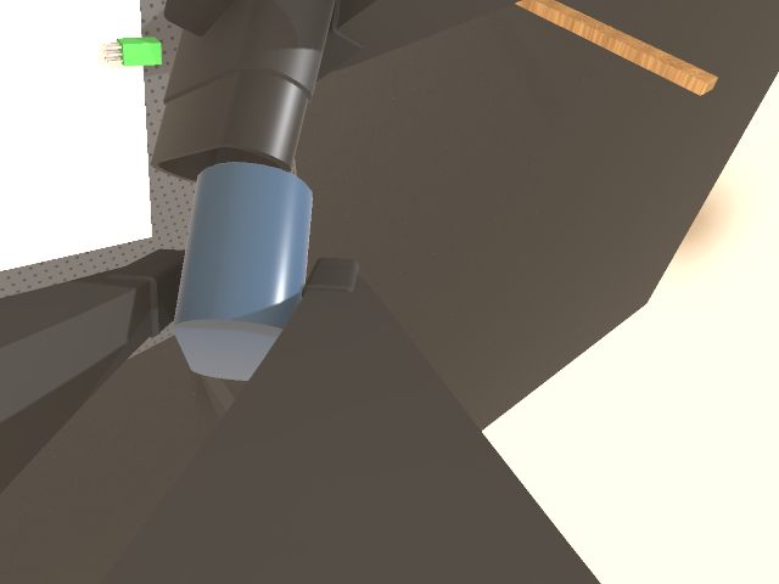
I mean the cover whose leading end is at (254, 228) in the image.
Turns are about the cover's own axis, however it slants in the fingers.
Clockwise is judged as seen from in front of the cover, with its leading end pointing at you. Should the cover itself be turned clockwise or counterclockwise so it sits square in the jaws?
clockwise

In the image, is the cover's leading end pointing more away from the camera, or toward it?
away
